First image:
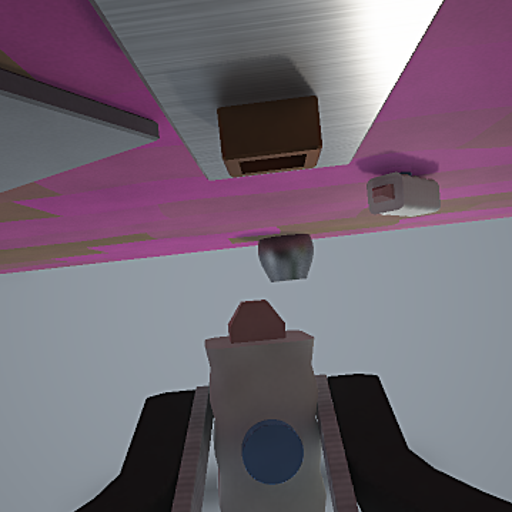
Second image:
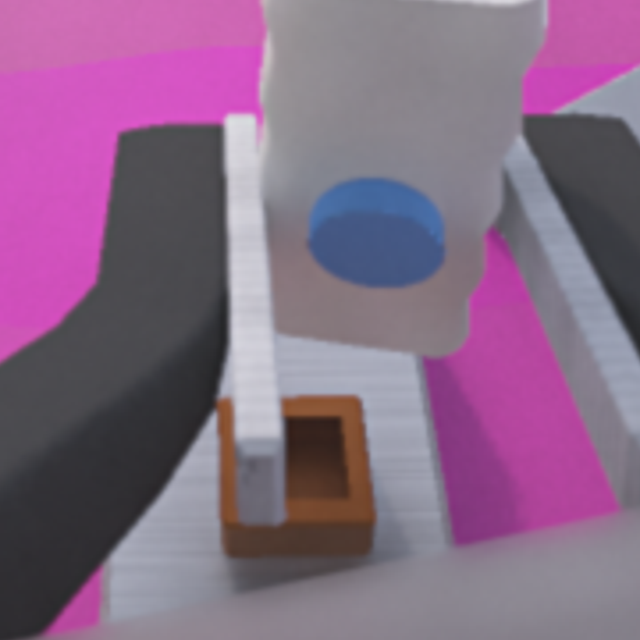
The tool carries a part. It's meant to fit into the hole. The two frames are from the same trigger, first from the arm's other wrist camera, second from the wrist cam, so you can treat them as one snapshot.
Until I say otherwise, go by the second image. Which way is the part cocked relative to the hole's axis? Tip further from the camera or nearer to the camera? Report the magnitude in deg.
Nearer, 1 degree

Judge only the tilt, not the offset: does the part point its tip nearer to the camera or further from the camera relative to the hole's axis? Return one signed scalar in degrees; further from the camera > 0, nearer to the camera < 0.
-1

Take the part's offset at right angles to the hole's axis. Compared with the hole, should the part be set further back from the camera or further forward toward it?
Further forward

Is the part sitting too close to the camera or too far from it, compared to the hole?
Too far

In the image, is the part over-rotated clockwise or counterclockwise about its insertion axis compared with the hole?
clockwise

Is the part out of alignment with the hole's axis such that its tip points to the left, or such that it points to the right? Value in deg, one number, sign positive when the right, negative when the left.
-1

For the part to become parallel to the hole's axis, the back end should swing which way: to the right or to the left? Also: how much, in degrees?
Left, 1 degree

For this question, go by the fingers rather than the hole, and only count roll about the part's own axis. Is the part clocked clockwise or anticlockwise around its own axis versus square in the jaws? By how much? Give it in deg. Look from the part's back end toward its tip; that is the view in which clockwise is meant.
Clockwise, 9 degrees

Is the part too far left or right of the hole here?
right
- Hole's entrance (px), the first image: (272, 164)
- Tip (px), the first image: (253, 300)
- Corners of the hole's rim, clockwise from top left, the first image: (238, 162), (306, 153), (304, 166), (242, 173)
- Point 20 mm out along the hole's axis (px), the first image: (287, 307)
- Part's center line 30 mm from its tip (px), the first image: (270, 497)
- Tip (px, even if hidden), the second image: (356, 296)
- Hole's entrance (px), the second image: (293, 457)
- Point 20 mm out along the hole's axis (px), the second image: (298, 341)
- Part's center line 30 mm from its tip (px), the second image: (392, 31)
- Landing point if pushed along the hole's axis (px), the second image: (345, 406)
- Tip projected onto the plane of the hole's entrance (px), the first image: (239, 175)

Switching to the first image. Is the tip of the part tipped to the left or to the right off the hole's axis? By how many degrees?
Right, 1 degree
